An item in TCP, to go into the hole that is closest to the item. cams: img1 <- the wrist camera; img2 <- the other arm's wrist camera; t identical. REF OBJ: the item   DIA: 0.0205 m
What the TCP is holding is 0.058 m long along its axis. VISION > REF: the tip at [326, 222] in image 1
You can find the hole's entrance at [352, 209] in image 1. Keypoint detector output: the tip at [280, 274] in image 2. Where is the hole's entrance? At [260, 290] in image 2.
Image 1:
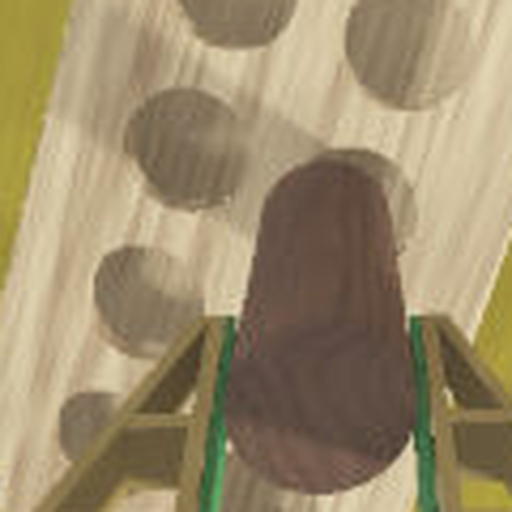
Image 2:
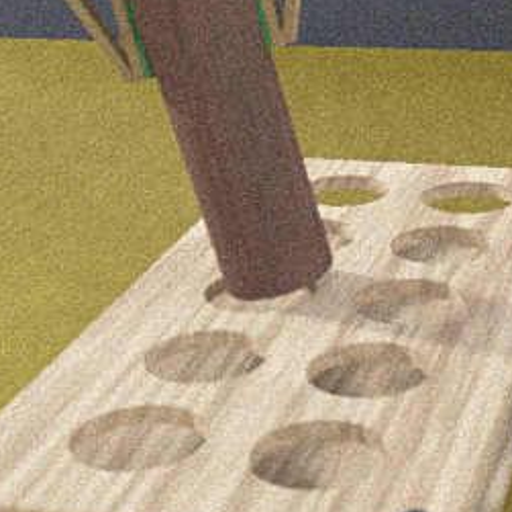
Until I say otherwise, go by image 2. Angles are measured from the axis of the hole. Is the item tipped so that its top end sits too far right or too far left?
left
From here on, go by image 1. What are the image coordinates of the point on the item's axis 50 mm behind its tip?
[323, 372]
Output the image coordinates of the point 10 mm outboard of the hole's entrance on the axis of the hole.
[338, 231]
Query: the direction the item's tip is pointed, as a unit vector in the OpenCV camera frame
[-0.12, -0.22, 0.97]
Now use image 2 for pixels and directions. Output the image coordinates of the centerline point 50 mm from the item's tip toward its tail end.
[198, 17]
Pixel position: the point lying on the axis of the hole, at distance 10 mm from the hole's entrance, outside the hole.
[257, 239]
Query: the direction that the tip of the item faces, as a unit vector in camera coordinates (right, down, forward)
[0.24, 0.89, 0.38]
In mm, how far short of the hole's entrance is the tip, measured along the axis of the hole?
2.4 mm
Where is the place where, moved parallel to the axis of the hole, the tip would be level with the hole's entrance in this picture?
[280, 286]
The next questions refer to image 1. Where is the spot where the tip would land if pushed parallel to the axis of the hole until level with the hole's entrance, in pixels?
[329, 217]
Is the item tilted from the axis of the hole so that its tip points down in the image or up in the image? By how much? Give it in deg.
down, 0.5°
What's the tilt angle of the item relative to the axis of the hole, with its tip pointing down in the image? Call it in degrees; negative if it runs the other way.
+0.5
